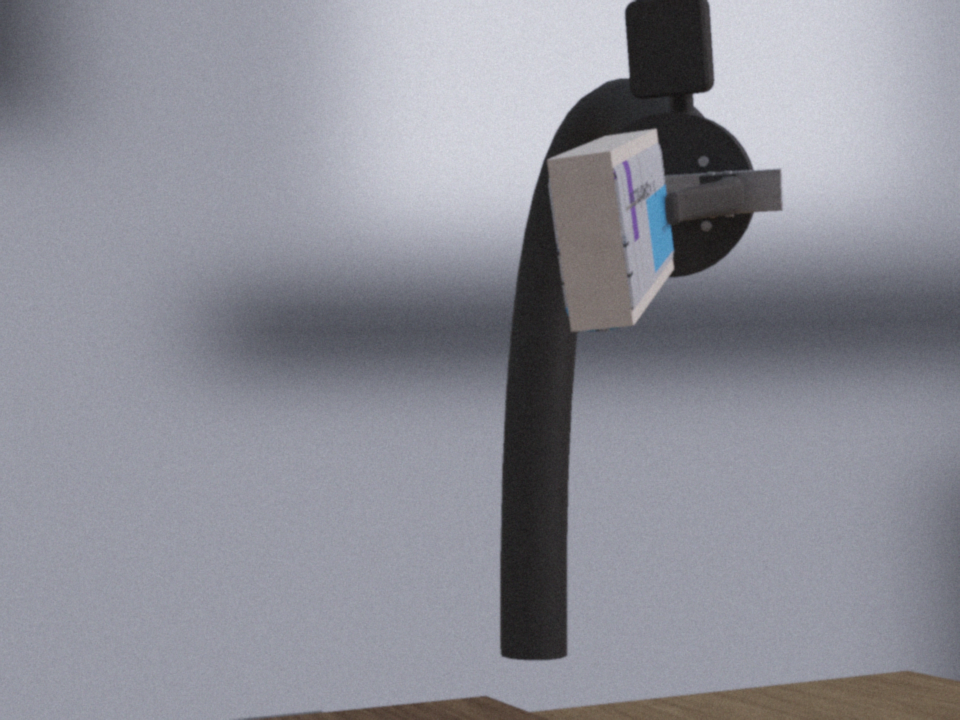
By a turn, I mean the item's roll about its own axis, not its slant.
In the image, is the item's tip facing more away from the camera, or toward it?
toward

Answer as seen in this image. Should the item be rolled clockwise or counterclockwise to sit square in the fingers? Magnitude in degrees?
clockwise, 4°
